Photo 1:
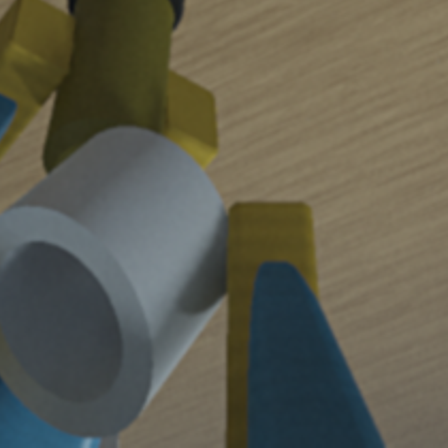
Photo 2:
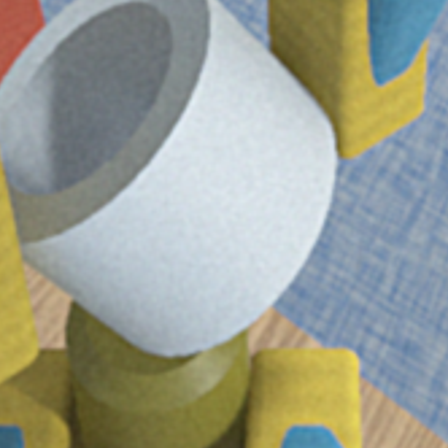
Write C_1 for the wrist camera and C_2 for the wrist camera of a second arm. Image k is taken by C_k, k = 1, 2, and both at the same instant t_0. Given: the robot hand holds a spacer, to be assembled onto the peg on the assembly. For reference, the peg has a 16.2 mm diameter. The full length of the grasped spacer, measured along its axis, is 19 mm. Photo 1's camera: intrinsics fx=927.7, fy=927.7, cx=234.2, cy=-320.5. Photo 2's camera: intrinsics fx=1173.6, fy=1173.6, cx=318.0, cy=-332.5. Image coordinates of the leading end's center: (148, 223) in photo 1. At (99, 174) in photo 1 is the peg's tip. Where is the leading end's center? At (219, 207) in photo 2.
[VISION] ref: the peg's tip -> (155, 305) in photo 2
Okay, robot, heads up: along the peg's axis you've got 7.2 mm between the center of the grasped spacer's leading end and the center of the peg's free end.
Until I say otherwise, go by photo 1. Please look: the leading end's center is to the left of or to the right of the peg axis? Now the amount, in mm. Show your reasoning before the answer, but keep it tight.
Leading end at (148, 223), peg at (99, 174)
Gap along the axis ≈ 7.2 mm
Pushed straight on, it lands at (153, 173)
Its miss has a component of 53.4 px to the right
Scale that way ≈ 7.48 px/mm
Offset = 53.4 / 7.48 = 7.1 mm
Answer: Right, 7.1 mm
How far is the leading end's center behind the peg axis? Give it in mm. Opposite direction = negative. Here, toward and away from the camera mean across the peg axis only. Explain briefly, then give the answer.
Photo 1: leading end at (148, 223), peg at (99, 174)
Photo 2: leading end at (219, 207), peg at (155, 305)
Let g be the gap along the axis, d the offset away from photo 1's camera, and s the offset to the right in photo 1
s ≈ 7.1 mm
In photo 1 it looks 4.8 mm out along the axis: 0.79 g + 0.62 d - 0.02 s = 4.8
In photo 2 it looks 6.4 mm out along the axis: 0.53 g - 0.82 d + 0.23 s = 6.4
Solving: g = 7.2 mm, d = -1.2 mm
Answer: -1.2
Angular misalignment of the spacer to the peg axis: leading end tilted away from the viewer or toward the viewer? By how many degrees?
Away, 16°
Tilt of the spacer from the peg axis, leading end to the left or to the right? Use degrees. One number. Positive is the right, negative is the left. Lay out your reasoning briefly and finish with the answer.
Leading end at (148, 223)
10 mm back along its center line: (102, 272)
If it were straight, that would be at (140, 303)
The difference has a component of 42.2 px to the left
At about 8.57 px/mm, that's 42.2 / 8.57 = 4.9 mm
Its rear end leans asin(4.9 / 10) = 29° that way, so its leading end points to the right
Answer: 29
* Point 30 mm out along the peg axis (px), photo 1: (59, 429)
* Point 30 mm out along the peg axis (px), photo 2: (127, 69)
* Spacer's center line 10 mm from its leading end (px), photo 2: (150, 147)
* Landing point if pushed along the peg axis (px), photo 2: (223, 257)
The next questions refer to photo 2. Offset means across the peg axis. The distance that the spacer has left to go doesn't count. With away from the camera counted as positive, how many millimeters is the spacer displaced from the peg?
3.4 mm
